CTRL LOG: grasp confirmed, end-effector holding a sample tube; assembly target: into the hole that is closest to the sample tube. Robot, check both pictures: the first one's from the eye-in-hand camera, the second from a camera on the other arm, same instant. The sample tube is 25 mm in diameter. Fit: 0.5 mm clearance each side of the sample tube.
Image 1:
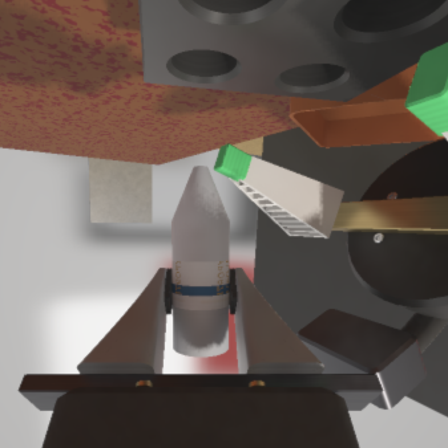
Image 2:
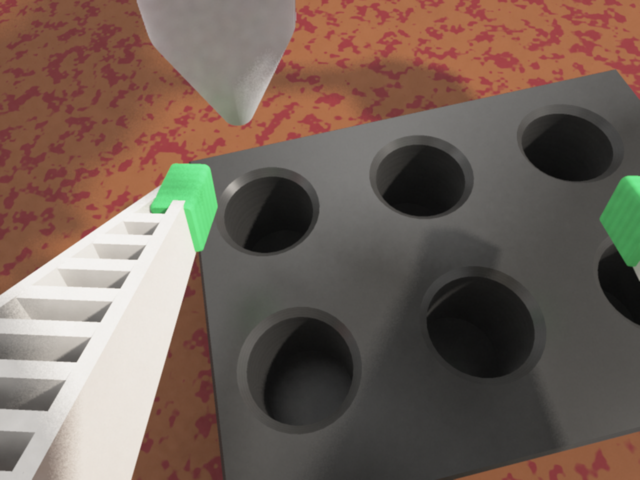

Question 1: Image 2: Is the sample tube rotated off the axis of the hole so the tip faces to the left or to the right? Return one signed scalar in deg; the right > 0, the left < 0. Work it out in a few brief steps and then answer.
Tip at (238, 114)
20 mm back along its center line: (224, 32)
If it were straight, that would be at (213, 32)
The difference has a component of 10.9 px to the right
At about 5.75 px/mm, that's 10.9 / 5.75 = 1.9 mm
Its tail end leans asin(1.9 / 20) = 5° that way, so its tip points to the left
Final answer: -5
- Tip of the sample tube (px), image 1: (200, 167)
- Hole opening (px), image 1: (204, 68)
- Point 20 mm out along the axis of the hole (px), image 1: (202, 122)
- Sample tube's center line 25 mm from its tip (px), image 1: (200, 227)
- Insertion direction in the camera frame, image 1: [0.03, -0.98, -0.19]
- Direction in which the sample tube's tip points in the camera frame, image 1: [0.00, -0.99, -0.10]
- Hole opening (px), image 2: (267, 209)
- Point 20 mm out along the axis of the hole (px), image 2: (254, 166)
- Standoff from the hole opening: 37.9 mm
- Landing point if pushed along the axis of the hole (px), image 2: (267, 209)
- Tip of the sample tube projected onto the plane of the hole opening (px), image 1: (203, 68)

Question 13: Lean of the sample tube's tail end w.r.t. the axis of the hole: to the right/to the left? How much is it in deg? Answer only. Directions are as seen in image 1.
2° right

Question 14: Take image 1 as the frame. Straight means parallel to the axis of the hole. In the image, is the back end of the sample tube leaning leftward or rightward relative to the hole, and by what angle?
Rightward, 2°
